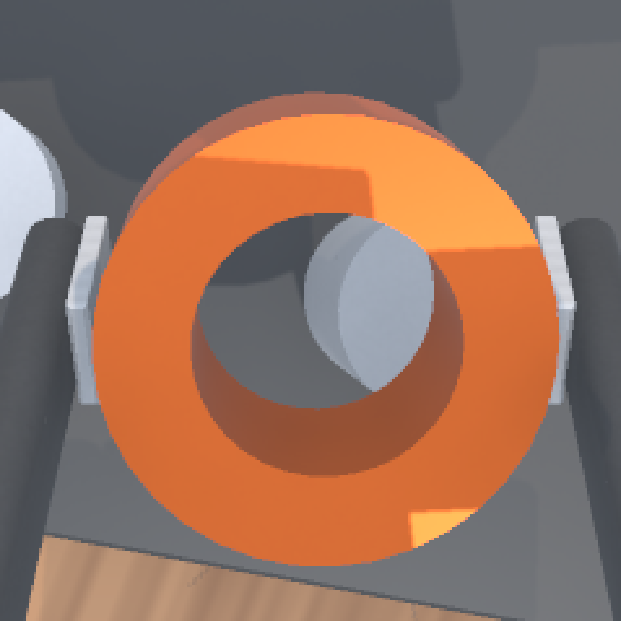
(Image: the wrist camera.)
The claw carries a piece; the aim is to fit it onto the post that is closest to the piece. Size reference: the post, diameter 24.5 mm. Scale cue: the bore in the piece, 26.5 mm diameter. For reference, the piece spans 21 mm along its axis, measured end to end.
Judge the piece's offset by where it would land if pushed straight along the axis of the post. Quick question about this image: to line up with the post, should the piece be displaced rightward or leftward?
It should be displaced rightward.
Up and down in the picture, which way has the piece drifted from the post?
Up
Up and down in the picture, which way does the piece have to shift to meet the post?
Down
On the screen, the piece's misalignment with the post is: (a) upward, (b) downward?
(a) upward
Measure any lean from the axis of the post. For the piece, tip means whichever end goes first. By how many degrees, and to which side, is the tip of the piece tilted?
4.5° to the right
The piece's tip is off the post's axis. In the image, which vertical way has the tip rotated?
Up
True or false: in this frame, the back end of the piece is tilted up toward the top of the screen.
False
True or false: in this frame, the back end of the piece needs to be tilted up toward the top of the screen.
True
